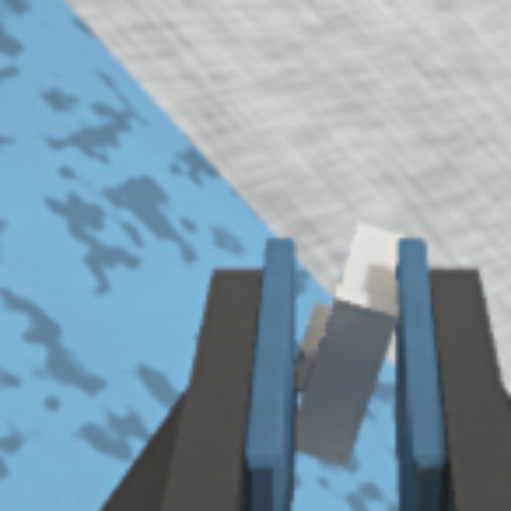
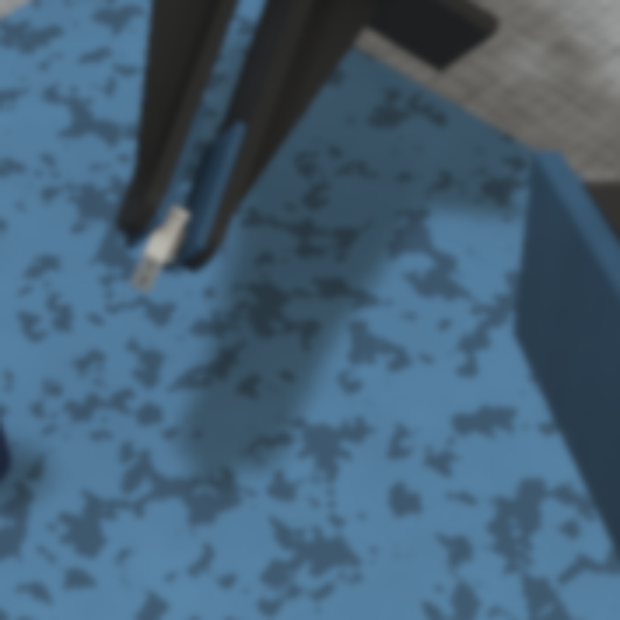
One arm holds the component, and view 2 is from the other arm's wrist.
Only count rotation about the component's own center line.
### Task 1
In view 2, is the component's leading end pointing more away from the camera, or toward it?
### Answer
toward

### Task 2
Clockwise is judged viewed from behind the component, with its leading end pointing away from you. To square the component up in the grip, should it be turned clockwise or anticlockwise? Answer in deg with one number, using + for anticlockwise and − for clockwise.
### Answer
16

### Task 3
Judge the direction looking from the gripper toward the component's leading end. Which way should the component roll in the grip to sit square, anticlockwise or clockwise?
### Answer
anticlockwise
